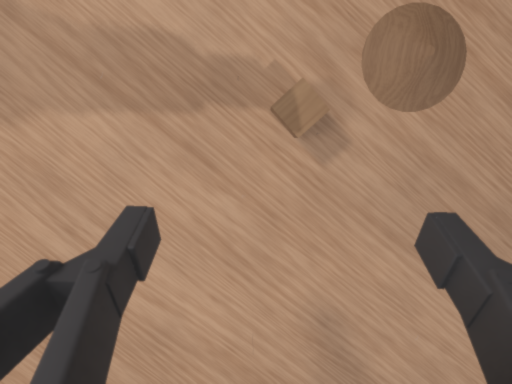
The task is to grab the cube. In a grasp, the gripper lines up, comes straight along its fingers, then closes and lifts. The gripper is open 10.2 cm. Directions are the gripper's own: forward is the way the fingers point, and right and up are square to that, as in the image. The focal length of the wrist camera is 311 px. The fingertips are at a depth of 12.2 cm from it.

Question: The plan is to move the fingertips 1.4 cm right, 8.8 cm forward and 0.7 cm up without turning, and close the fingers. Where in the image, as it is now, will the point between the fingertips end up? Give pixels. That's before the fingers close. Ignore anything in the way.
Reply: (303, 122)

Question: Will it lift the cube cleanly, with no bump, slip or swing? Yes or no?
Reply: No

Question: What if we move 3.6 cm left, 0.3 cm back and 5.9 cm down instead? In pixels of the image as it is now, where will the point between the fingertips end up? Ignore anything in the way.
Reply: (208, 320)

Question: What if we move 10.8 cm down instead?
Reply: (276, 364)

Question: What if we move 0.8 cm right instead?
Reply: (309, 226)

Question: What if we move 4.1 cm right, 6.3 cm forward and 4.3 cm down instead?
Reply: (342, 213)

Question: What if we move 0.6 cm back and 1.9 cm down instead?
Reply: (285, 271)

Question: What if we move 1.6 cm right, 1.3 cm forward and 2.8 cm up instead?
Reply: (333, 147)

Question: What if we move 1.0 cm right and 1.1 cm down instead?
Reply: (309, 247)

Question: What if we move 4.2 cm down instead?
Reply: (282, 293)
